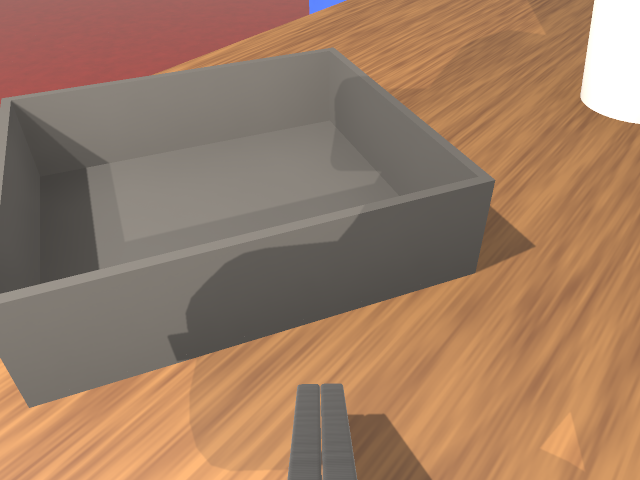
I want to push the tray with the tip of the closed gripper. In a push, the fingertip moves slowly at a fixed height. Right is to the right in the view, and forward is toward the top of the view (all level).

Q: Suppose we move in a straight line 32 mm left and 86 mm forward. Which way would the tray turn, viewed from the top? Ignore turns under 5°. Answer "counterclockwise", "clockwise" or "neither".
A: neither
